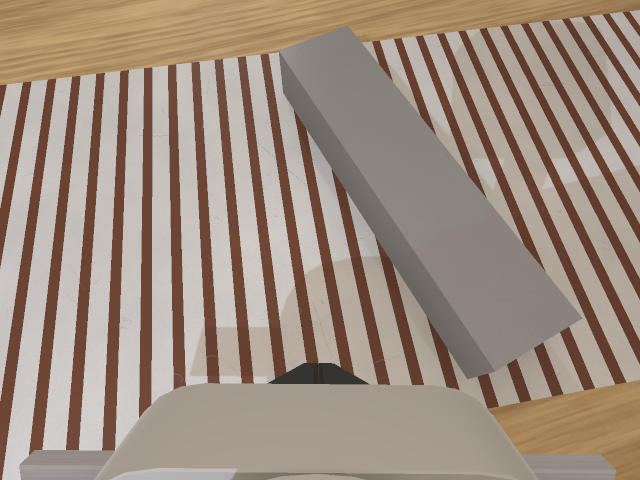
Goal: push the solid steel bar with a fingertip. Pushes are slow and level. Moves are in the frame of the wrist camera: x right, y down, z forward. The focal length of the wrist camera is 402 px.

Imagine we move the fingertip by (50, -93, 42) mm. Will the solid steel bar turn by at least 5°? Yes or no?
Yes

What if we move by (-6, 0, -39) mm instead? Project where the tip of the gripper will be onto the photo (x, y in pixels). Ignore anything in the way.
(297, 424)

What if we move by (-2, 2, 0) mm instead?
(313, 380)
